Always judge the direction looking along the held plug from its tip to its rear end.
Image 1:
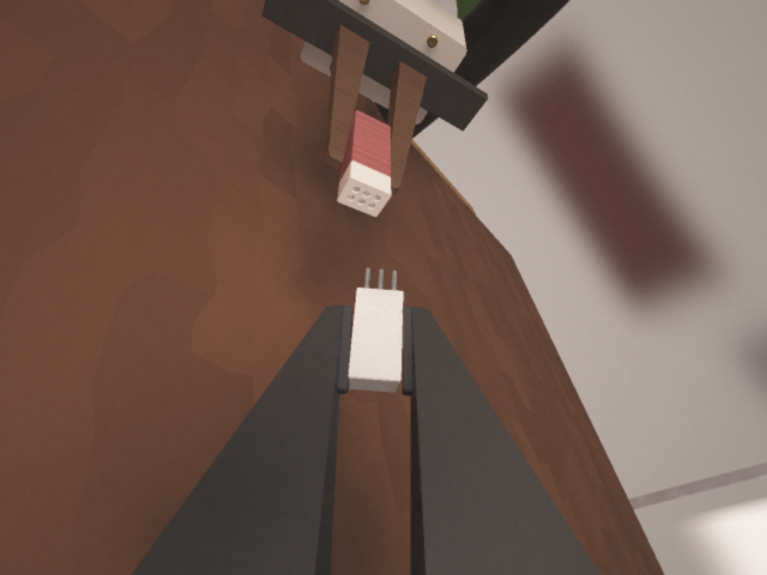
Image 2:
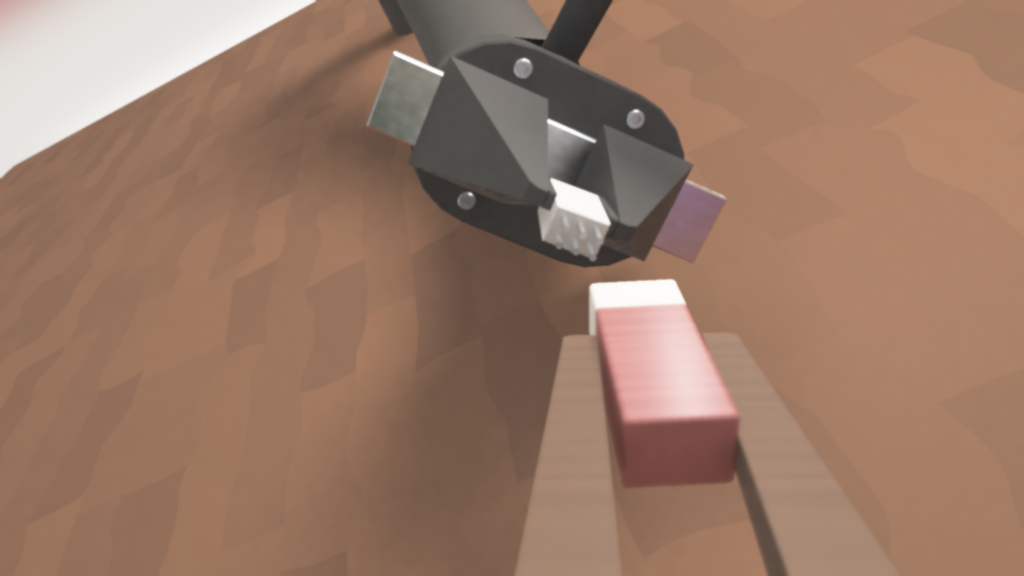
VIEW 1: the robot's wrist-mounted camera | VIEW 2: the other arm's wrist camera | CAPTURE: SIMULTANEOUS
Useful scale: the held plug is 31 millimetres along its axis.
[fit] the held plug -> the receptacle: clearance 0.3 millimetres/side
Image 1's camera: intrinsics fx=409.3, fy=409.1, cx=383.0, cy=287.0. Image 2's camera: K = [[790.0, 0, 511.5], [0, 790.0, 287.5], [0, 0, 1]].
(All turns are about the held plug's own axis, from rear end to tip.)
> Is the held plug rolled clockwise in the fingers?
no

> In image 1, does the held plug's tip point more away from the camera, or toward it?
away

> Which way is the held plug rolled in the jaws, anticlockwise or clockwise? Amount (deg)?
anticlockwise, 3°
